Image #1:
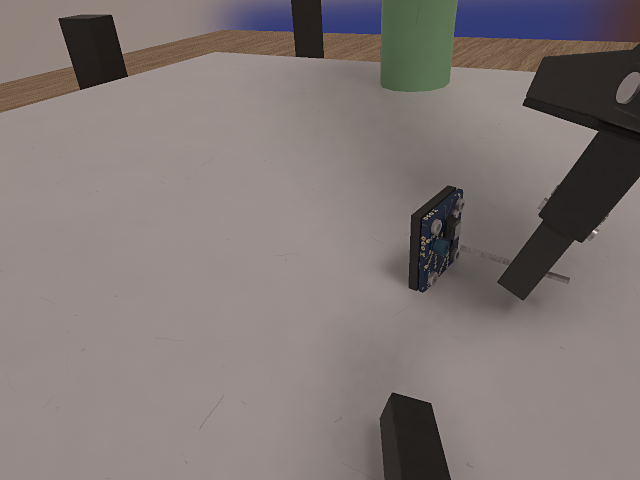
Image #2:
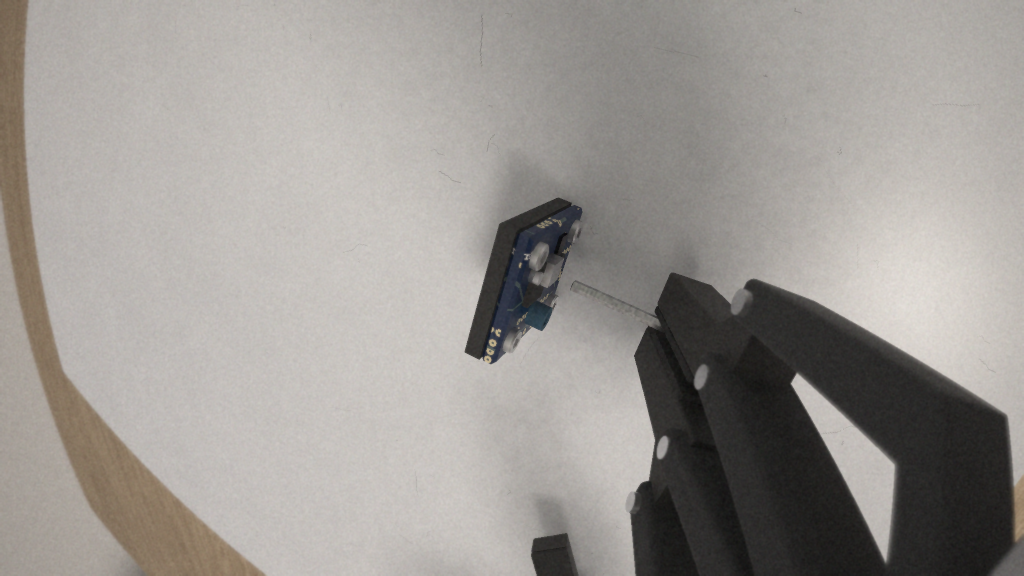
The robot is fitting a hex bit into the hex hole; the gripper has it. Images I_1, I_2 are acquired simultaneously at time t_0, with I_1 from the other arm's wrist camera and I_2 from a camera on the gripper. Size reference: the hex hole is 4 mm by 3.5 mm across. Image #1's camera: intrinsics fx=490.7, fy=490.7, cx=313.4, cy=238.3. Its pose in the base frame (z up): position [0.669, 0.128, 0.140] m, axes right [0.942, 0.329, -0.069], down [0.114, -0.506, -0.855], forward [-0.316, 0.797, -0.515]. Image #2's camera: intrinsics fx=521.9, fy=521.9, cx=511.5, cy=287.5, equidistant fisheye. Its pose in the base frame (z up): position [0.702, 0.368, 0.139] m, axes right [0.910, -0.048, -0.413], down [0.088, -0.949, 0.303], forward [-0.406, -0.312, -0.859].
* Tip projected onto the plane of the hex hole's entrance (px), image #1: x=455, y=246
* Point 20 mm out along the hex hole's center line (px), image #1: x=490, y=263
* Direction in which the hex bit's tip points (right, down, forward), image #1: [-0.78, -0.28, 0.57]
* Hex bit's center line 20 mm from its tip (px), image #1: x=504, y=261
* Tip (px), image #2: x=572, y=285
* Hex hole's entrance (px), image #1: x=446, y=249
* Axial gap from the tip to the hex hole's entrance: 2.6 mm
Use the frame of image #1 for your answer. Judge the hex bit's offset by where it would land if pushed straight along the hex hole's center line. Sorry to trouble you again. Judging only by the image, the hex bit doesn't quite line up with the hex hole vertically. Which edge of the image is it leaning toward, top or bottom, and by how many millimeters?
Top, 2.5 mm
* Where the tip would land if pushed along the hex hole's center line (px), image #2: x=563, y=280
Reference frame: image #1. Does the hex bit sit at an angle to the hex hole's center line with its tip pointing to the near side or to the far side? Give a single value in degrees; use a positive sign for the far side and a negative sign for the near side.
0.0
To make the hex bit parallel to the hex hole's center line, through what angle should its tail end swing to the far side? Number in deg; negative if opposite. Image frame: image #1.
0.0
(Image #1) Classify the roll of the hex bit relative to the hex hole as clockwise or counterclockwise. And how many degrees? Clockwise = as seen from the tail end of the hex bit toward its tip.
Hard to tell from this view: probably between 17.0° clockwise and 17.0° counterclockwise. A closer look or another angle would help.
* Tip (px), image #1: x=461, y=247
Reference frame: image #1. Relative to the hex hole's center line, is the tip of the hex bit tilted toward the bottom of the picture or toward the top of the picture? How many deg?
0.0°
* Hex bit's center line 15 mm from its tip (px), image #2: x=625, y=308
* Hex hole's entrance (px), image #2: x=546, y=319
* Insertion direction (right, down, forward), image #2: [-0.87, -0.40, 0.28]
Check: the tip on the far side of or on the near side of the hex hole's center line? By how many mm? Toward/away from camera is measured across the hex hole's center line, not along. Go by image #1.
10.6 mm to the far side
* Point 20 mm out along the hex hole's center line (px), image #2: x=616, y=351
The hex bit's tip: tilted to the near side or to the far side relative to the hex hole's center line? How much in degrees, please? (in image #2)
0.0°
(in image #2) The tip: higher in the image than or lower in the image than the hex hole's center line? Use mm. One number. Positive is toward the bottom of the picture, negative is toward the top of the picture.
-10.9
